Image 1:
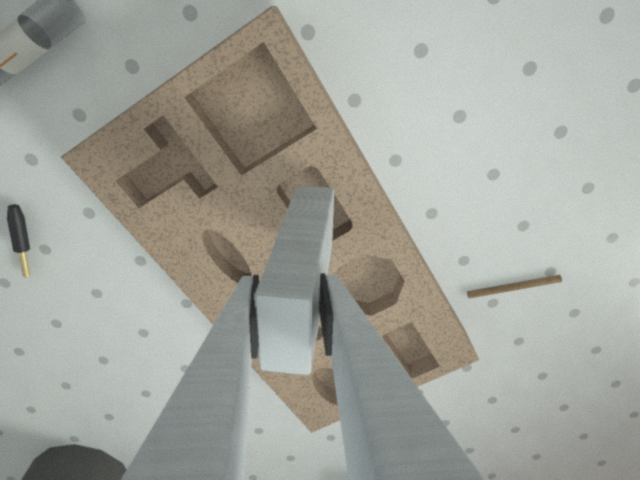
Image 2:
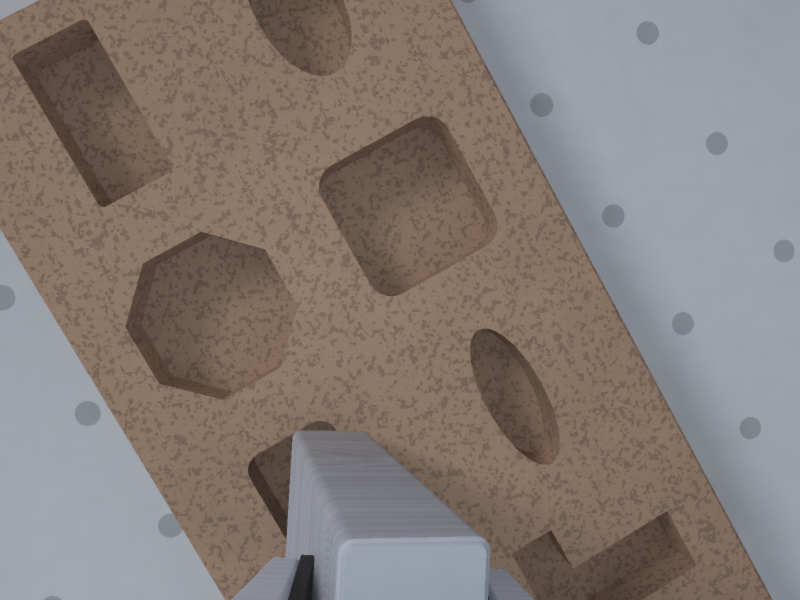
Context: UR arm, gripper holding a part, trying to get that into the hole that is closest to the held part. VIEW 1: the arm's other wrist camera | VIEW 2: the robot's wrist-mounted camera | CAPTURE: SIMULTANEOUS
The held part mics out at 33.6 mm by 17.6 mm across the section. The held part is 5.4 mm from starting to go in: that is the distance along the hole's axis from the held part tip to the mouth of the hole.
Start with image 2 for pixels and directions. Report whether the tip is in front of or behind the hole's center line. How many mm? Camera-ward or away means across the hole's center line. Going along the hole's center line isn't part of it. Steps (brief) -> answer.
Image 2: tip at (327, 504), hole at (325, 509)
Image 1: tip at (314, 218), hole at (315, 208)
Let g be the gap along the axis, d the offset away from image 2's camera, and s the offset to the right in image 2
s ≈ 0.4 mm
In image 2 it looks -1.0 mm out along the axis: 0.33 g + 0.95 d = -1.0
In image 1 it looks 4.7 mm out along the axis: 0.39 g - 0.92 d = 4.7
Solving: g = 5.3 mm, d = -2.9 mm
Final answer: in front, 2.9 mm
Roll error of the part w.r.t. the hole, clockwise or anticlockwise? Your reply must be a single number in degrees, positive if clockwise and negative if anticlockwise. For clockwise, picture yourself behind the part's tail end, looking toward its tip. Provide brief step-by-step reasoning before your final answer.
Across its tip, its midline runs from (291, 504) to (362, 504)
Matched to the hole, that would run from (296, 524) to (357, 485)
So it's rolled about 33° clockwise
Final answer: 33
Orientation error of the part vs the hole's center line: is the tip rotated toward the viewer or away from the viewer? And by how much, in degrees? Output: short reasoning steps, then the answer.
If it were straight, the part would be seen about 19° from end-on
It's seen about 16° from end-on
Its tail end leans 19 - 16 = 3° toward the viewer, so its tip points away from the viewer
Final answer: away, 3°
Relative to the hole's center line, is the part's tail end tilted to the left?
no
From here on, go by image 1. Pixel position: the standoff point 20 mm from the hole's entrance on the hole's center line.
(315, 226)
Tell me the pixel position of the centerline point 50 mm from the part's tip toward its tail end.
(298, 281)
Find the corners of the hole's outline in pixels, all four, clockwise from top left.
(272, 187), (314, 162), (355, 227), (316, 249)
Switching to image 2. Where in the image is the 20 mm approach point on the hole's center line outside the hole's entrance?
(324, 542)
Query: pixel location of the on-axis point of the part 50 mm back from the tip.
(364, 589)
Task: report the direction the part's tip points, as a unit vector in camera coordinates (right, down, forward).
[-0.22, 0.04, 0.97]
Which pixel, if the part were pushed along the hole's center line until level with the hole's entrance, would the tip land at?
(327, 497)
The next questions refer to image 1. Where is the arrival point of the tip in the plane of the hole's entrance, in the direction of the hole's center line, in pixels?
(314, 213)
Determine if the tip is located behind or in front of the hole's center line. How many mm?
behind, 2.9 mm
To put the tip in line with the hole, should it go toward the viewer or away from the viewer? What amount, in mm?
toward, 2.9 mm
